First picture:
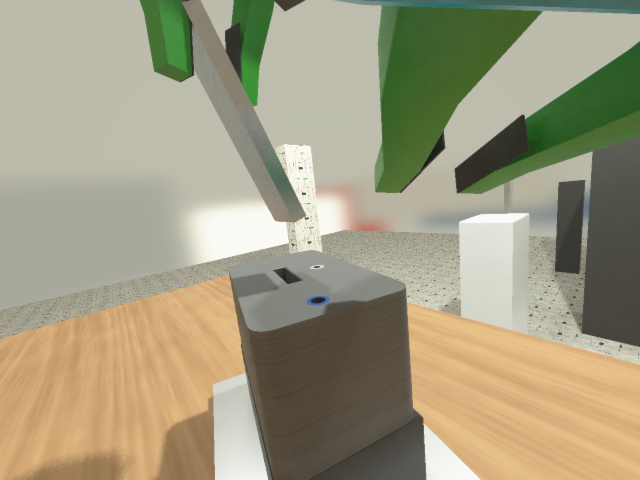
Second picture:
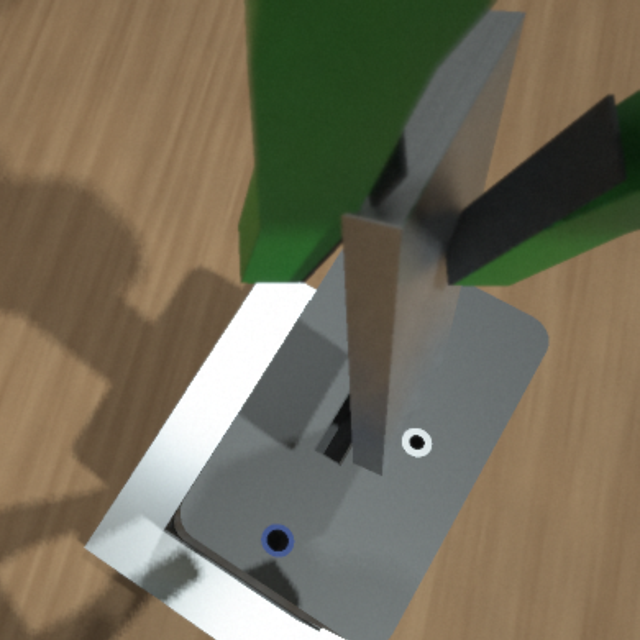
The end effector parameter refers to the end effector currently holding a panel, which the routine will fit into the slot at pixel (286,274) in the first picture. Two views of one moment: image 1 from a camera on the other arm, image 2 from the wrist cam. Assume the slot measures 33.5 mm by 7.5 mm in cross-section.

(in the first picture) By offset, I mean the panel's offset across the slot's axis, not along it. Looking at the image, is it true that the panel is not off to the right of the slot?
No
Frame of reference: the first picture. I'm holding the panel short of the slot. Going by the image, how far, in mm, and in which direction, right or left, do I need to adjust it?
5.5 mm, left
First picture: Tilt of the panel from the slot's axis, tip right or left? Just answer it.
right
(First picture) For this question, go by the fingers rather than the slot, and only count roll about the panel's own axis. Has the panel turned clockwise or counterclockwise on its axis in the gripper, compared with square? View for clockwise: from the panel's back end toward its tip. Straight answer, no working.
clockwise
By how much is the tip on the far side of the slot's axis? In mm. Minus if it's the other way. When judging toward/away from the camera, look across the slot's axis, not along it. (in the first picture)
-5.3
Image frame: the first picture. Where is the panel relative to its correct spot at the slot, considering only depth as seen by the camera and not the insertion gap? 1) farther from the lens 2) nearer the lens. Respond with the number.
2
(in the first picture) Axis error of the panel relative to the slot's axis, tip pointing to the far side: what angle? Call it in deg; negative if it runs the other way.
5
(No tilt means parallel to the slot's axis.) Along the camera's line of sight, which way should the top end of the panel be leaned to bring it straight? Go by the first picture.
Away from the camera
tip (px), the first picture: (289, 219)
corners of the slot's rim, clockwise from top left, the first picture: (272, 269), (284, 266), (302, 280), (288, 283)
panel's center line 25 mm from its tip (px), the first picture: (265, 173)
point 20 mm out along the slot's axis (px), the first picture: (281, 238)
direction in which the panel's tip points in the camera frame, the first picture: [0.42, 0.86, 0.27]
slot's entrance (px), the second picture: (356, 407)
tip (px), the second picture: (398, 411)
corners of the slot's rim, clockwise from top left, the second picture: (373, 353), (396, 367), (339, 463), (316, 449)
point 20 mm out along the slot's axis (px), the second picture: (381, 390)
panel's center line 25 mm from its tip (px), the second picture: (404, 362)
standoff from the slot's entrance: 29.9 mm
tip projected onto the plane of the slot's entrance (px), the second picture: (358, 433)
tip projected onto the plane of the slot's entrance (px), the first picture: (296, 275)
